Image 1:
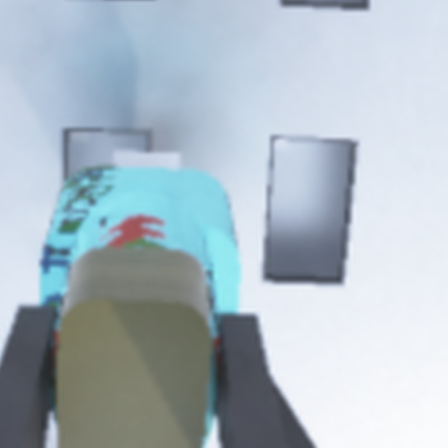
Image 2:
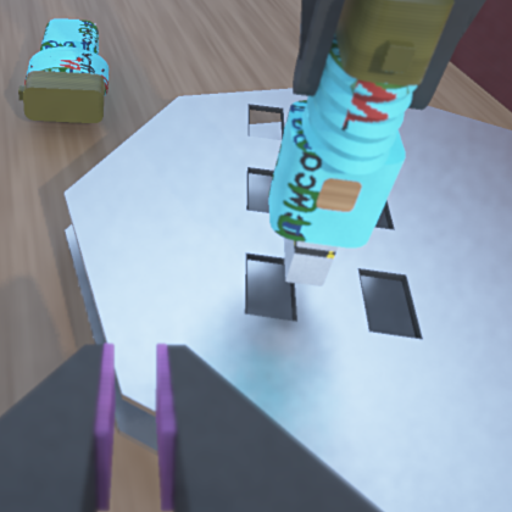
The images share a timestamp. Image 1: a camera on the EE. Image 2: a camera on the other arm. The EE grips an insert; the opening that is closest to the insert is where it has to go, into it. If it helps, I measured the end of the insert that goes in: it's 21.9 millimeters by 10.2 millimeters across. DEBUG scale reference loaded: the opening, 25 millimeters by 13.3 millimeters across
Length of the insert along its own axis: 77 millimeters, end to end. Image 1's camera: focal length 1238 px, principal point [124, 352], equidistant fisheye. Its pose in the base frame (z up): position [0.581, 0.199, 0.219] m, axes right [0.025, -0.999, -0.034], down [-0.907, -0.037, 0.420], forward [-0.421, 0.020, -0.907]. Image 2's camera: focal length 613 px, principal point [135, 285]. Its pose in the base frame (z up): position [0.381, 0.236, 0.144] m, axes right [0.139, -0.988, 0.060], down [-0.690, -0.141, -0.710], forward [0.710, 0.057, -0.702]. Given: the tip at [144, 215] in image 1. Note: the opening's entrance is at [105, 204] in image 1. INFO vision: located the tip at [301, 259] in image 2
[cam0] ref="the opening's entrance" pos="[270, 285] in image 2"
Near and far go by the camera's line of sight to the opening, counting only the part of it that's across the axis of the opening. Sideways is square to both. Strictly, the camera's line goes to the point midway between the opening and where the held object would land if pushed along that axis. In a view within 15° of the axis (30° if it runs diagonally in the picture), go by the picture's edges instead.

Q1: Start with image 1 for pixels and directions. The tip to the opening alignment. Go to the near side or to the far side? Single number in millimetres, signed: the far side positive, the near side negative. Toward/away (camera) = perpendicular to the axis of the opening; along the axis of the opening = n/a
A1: 2.2
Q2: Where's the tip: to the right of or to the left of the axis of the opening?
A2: right
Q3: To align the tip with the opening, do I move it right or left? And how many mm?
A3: 6.6 mm left
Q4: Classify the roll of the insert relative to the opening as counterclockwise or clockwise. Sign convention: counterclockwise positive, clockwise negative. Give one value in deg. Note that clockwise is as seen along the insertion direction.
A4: 0
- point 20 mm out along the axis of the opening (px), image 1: [99, 244]
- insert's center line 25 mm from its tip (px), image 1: [141, 271]
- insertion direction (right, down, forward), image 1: [0.03, -0.42, 0.91]
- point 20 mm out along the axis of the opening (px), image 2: [285, 233]
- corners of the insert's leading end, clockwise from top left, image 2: [283, 233], [316, 238], [321, 286], [285, 281]
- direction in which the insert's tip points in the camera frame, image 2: [-0.06, 0.71, 0.70]
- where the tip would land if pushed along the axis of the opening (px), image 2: [292, 284]
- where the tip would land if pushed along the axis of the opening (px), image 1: [145, 196]
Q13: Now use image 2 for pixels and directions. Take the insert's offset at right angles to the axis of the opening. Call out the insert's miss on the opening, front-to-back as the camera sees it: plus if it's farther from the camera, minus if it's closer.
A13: +3.2 mm
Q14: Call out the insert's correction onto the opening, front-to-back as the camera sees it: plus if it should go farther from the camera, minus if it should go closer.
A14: -3.2 mm
